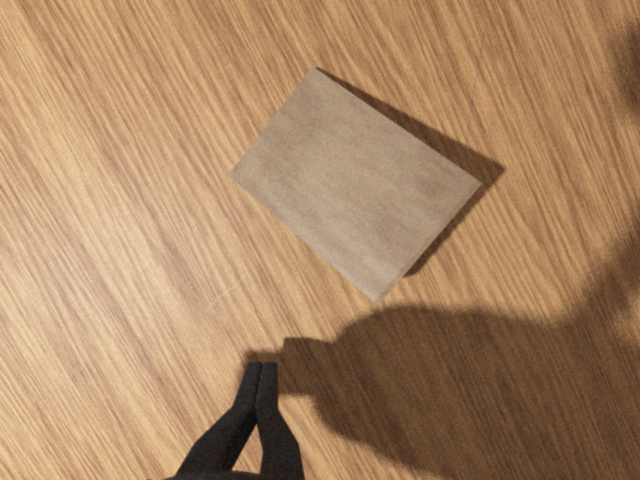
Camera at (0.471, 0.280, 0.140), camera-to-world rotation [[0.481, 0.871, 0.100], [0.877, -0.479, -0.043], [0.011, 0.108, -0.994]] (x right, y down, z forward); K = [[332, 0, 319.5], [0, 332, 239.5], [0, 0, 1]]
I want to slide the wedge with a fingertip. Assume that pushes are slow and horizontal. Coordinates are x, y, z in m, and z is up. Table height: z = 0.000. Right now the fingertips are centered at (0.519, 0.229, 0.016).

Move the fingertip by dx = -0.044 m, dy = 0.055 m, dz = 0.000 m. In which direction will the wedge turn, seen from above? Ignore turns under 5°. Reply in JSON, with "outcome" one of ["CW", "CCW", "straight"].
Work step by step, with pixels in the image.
The push goes from (263, 372) to (332, 206).
In the image, it goes mostly up.
The center of mass is at (361, 196).
The push's line passes left of the center of mass.
Pushing up, left of the center of mass, turns it clockwise.
Answer: {"outcome": "CW"}

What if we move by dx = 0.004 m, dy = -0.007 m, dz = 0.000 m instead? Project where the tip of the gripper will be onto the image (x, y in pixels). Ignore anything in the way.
(253, 389)
